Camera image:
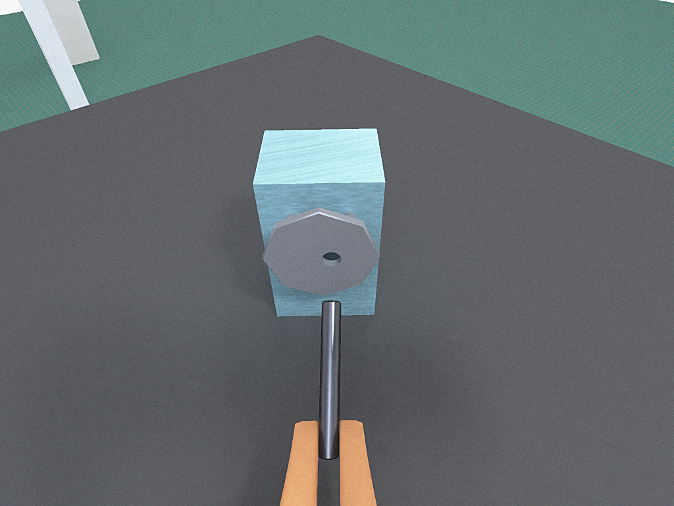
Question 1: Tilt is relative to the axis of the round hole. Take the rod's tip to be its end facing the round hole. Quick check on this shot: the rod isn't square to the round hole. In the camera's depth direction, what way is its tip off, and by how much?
Toward the camera, 33°
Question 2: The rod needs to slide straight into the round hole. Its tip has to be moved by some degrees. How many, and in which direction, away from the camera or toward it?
33 degrees, away from the camera.
